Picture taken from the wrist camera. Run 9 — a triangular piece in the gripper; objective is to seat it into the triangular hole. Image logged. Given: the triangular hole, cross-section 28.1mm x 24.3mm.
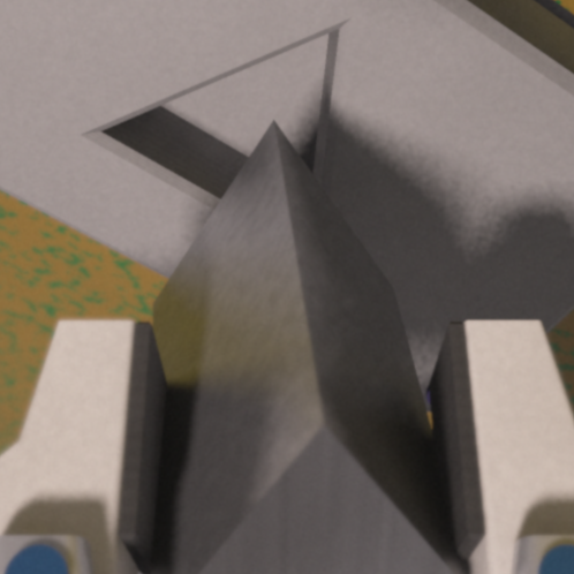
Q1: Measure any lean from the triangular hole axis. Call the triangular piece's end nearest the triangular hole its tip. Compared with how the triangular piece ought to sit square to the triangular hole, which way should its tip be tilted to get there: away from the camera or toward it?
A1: Away from the camera

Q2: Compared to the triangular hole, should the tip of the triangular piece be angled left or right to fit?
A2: Right.

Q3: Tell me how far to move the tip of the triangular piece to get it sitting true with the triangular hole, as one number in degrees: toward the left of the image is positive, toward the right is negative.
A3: -6°

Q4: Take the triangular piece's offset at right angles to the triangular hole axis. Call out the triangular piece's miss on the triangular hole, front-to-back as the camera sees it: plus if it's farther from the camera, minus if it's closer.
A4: +6 mm

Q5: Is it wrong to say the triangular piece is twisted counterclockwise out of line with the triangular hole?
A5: No

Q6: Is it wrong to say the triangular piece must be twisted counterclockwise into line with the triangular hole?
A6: Yes

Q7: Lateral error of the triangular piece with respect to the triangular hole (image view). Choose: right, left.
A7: Right

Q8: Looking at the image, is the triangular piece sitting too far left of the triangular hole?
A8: No

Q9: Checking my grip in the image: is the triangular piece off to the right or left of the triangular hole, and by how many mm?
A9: Right, 3 mm
